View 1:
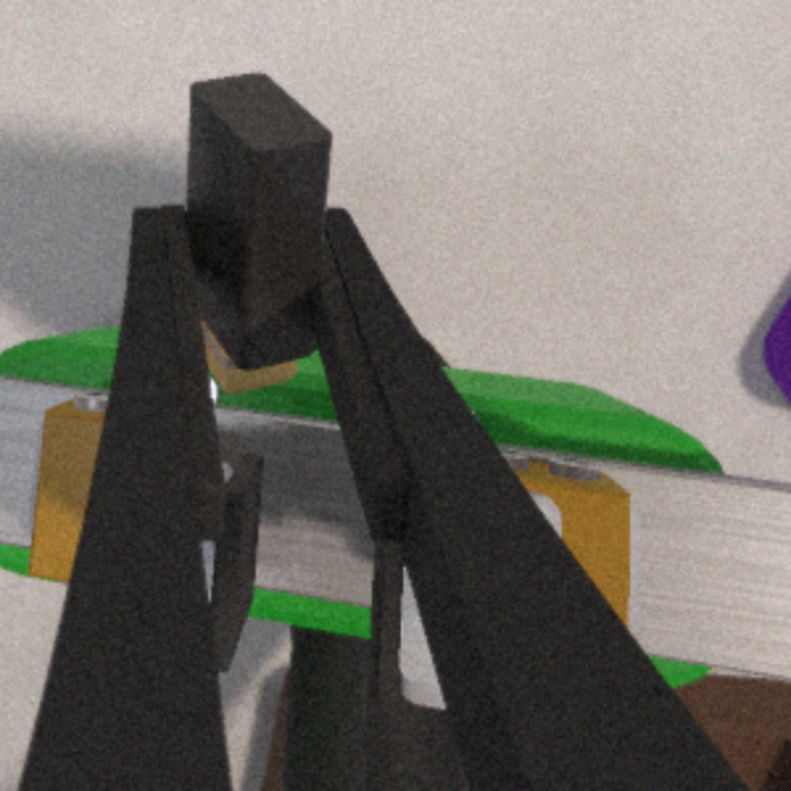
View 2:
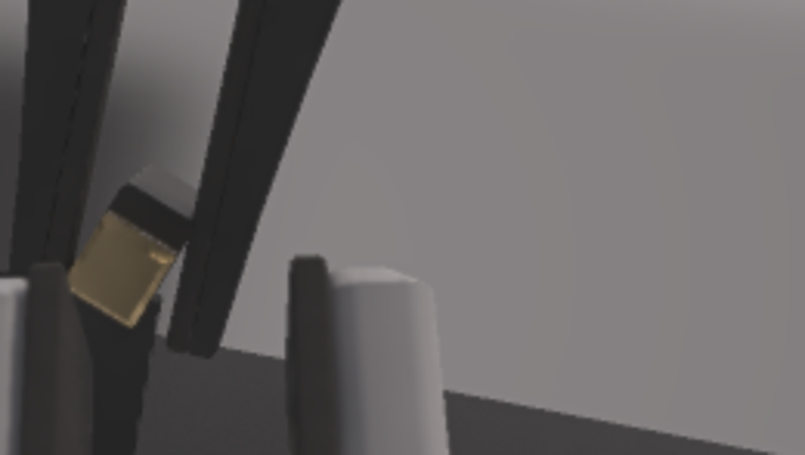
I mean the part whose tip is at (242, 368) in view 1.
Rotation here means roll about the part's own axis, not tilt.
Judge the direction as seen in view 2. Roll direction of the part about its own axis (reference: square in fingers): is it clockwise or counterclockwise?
clockwise

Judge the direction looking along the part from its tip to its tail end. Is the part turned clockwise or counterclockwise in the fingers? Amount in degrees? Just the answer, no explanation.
19 deg clockwise

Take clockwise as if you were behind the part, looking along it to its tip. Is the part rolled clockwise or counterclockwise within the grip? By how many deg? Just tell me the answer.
19 deg counterclockwise
